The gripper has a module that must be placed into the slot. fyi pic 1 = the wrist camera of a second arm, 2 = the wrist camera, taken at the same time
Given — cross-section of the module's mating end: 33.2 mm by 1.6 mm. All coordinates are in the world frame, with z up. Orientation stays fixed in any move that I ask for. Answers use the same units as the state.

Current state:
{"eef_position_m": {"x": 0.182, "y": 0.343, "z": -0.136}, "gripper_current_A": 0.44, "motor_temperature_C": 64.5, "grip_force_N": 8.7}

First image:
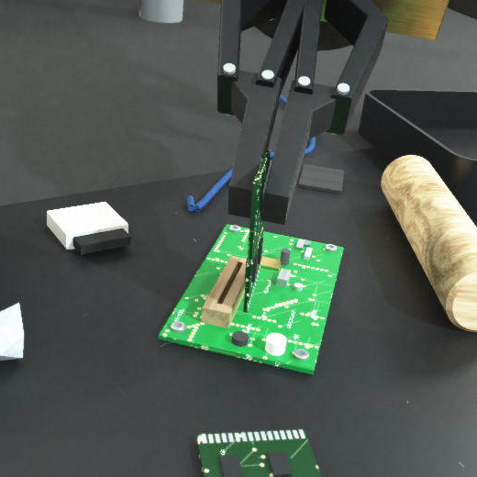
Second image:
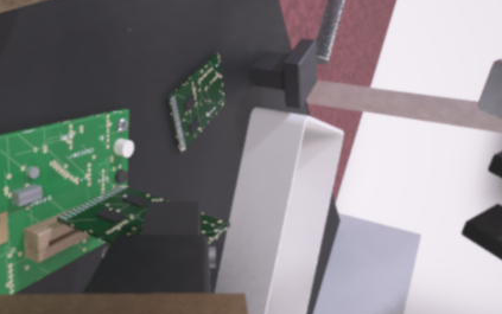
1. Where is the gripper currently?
{"x": 0.182, "y": 0.343, "z": -0.136}
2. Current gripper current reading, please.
0.44 A
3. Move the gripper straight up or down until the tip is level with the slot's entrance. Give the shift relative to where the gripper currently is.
{"x": 0.000, "y": 0.000, "z": 0.000}
